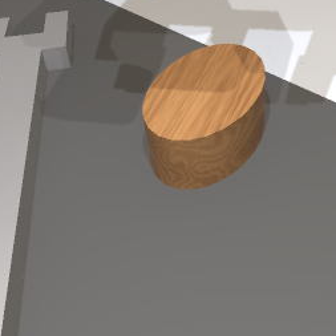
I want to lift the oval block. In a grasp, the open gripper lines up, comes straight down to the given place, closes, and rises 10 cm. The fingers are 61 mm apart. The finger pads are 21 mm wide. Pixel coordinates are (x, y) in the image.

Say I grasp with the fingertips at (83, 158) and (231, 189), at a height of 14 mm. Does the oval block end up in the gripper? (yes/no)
no
